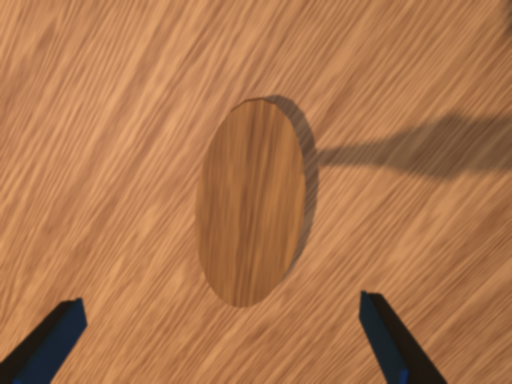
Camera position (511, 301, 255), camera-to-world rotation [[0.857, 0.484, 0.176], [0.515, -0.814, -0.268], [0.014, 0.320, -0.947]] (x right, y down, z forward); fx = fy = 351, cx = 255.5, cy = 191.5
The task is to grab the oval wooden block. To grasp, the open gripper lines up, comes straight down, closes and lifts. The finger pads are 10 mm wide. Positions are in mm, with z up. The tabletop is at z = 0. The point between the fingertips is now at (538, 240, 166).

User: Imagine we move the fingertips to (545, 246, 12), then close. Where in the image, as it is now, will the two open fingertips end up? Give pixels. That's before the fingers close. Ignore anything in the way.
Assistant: (194, 170) and (309, 168)

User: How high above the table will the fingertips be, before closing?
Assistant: 12 mm

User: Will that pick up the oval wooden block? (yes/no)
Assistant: yes

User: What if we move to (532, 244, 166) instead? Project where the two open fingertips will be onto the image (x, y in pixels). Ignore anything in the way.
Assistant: (73, 290) and (352, 284)

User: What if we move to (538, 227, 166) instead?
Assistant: (70, 339) and (335, 333)
